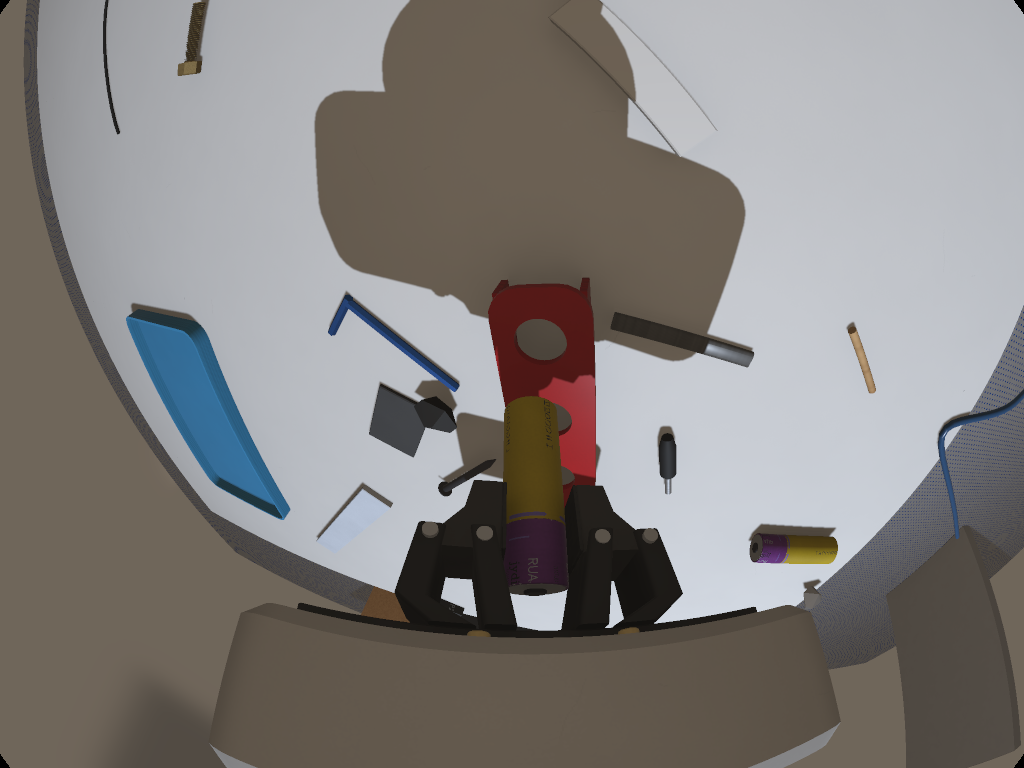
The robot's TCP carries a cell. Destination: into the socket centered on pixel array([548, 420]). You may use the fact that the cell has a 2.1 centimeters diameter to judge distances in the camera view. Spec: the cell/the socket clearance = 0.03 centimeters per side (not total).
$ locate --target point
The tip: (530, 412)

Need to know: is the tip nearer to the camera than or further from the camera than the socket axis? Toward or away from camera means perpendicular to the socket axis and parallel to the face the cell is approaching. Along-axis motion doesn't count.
nearer

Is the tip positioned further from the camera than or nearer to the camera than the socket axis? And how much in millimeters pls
nearer, 17.8 mm

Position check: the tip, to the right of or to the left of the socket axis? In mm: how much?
left, 8.5 mm

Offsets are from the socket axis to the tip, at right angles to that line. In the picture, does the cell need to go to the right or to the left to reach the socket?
It needs to go to the right.

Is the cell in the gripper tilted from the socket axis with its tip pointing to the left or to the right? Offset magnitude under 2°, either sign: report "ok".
left

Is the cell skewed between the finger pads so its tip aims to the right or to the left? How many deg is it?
left, 1°

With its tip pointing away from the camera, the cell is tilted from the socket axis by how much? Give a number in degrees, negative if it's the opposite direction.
-10
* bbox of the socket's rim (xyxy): [526, 401, 571, 436]
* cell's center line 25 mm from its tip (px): (532, 467)
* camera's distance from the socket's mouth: 18.2 cm
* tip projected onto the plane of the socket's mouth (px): (538, 386)
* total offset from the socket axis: 19.7 mm
